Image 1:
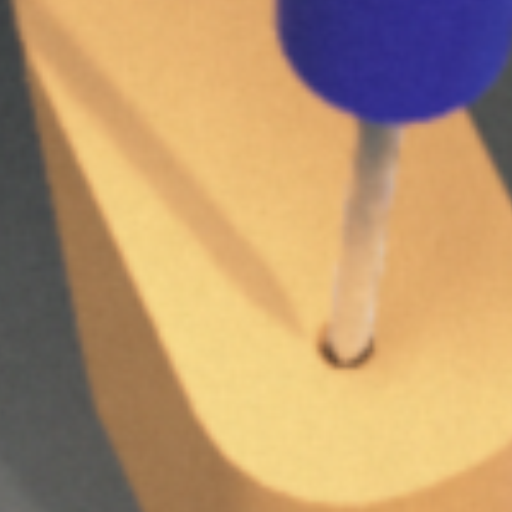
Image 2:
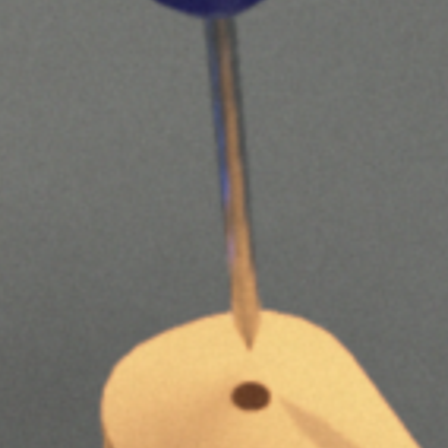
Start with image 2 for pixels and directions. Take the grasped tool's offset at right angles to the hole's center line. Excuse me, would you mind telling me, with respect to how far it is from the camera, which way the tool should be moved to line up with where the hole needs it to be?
Nearer the camera

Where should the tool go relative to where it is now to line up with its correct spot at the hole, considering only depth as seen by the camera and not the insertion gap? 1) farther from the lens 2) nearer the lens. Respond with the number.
2

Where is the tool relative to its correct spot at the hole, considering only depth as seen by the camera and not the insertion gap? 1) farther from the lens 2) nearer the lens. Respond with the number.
1

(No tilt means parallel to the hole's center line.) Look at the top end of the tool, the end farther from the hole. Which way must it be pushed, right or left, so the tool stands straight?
Right

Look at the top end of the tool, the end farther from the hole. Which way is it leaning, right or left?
Left

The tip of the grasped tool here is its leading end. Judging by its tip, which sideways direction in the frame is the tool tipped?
Right
